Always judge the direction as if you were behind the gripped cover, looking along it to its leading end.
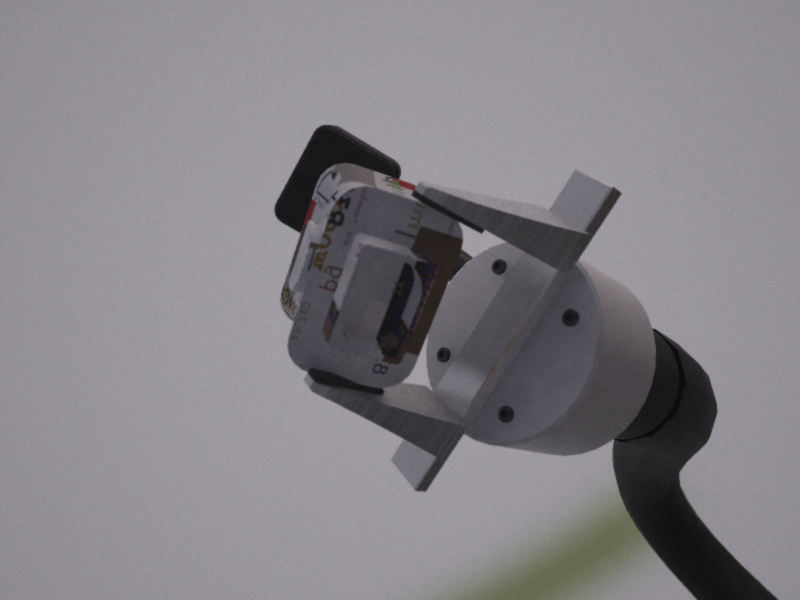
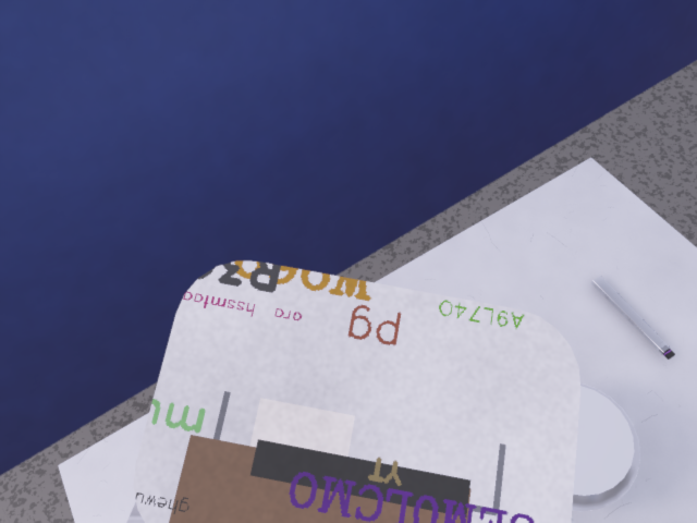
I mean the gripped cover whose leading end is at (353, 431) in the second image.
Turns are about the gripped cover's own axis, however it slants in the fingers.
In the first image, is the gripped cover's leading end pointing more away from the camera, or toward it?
Toward

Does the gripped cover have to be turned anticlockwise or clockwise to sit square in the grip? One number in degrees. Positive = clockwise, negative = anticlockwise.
-11

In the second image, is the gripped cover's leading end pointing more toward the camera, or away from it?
Away
